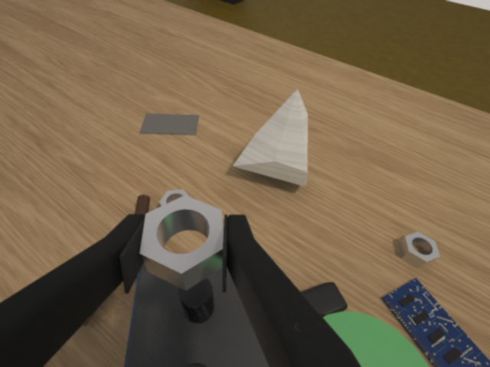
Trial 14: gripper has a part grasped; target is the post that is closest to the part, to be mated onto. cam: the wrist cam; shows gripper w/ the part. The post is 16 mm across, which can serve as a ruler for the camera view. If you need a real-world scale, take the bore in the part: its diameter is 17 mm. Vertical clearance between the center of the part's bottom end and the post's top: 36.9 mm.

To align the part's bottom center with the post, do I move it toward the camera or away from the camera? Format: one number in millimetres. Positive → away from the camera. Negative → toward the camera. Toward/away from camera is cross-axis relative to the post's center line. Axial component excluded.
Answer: -0.4
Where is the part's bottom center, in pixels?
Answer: (187, 250)
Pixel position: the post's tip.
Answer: (195, 289)
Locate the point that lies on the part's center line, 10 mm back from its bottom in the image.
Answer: (184, 236)
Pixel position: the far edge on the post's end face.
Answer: (192, 275)
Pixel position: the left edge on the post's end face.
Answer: (179, 294)
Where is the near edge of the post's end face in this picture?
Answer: (198, 305)
